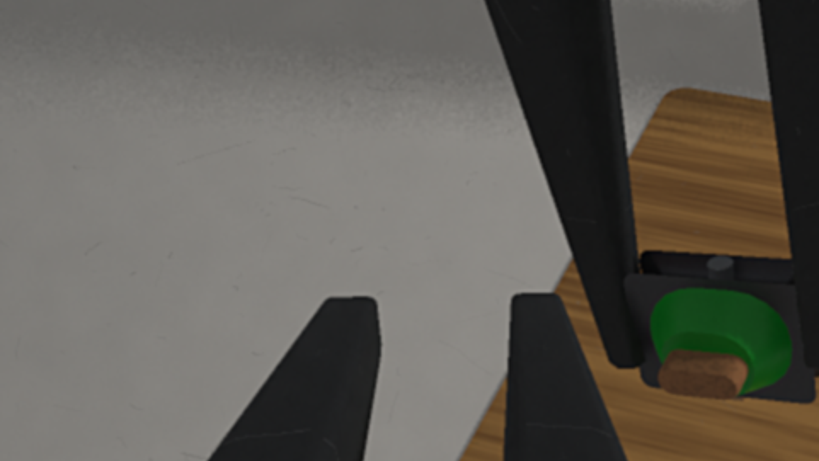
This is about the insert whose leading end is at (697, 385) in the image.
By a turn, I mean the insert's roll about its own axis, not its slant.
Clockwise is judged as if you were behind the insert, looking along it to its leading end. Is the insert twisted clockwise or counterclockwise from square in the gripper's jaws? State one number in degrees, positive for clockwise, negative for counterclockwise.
-7

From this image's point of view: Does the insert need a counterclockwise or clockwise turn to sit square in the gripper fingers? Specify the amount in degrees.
counterclockwise, 7 degrees

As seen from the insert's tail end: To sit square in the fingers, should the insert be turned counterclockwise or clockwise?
clockwise

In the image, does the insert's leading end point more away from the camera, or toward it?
toward
